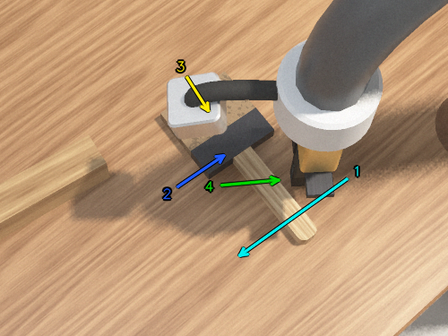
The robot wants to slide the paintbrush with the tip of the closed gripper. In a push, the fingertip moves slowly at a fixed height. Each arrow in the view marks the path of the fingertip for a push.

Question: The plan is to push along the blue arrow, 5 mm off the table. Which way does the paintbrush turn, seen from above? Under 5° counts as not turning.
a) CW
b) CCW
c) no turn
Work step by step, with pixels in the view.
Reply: The push goes from [177, 186] to [223, 155].
In the view, it goes mostly right.
The center of mass is at [234, 146].
The push's line passes through the center of mass.
Pushing right, through the center of mass, slides it with almost no turn.
Answer: c
